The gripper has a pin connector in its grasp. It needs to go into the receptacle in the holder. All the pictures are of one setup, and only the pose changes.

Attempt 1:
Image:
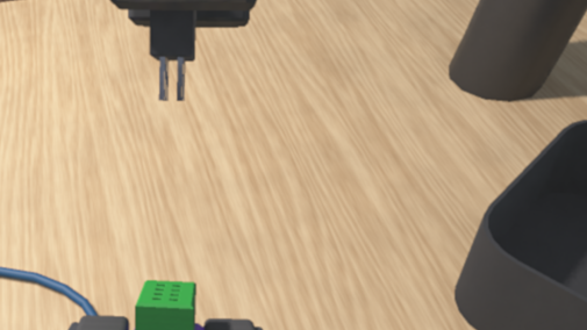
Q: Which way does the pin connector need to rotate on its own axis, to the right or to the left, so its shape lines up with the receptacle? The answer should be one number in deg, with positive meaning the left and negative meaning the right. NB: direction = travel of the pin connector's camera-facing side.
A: 0.0
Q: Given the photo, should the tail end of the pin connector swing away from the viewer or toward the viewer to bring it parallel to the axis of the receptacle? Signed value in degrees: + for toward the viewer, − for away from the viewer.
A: 0.0
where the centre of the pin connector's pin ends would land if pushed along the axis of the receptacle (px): (167, 291)
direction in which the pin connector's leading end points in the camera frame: [-0.02, 0.99, 0.12]

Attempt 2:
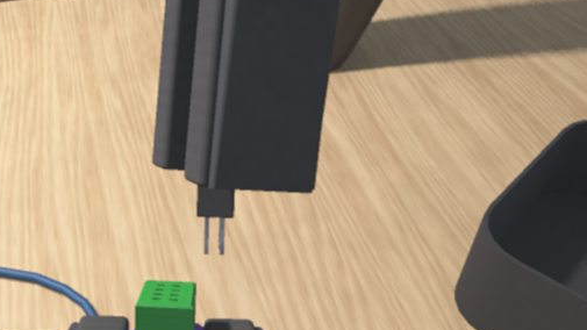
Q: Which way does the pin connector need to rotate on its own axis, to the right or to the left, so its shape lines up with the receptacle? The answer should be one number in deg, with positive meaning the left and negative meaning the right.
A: 1.0
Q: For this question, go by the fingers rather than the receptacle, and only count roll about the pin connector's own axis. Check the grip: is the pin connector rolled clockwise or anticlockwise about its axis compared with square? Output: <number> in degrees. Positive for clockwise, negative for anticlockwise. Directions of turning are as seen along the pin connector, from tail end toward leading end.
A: 18.8
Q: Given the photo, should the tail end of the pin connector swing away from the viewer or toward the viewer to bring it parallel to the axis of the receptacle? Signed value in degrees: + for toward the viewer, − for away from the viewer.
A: 2.7
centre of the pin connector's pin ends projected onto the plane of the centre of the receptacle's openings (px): (212, 275)
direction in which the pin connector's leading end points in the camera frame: [-0.02, 1.00, 0.07]

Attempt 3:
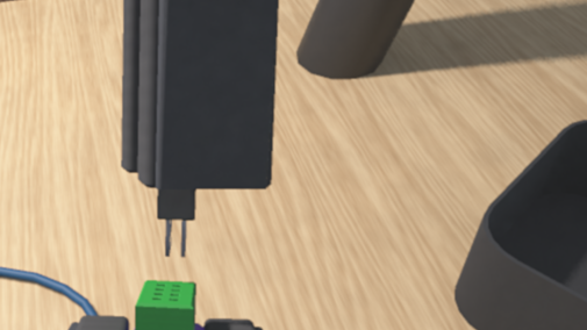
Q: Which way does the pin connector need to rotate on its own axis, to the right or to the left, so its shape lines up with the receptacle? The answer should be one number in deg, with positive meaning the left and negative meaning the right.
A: 1.9
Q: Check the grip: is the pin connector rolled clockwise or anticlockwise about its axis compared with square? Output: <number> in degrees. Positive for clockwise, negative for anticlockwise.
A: 13.3
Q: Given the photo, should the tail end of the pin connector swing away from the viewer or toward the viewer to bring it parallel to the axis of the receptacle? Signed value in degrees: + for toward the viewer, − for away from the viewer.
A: -0.1
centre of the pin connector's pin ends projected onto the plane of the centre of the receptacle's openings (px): (175, 277)
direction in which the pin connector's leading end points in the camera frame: [-0.02, 0.99, 0.12]

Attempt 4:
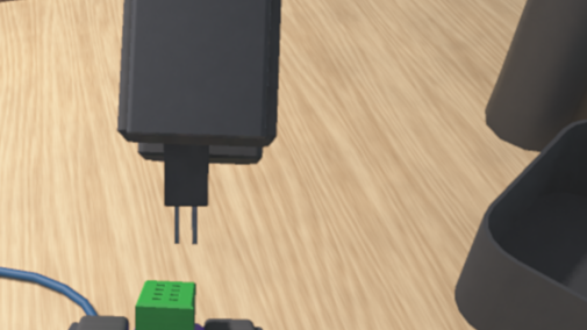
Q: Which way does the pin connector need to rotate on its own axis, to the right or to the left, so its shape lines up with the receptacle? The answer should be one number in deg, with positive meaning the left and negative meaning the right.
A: 3.5
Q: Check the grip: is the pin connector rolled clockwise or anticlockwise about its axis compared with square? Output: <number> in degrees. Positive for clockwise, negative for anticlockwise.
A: -3.3
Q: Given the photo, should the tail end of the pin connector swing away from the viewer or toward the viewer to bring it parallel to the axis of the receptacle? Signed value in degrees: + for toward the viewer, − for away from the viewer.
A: -12.8
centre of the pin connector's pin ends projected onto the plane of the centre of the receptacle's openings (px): (183, 297)
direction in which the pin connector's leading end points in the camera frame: [0.01, 0.94, 0.34]
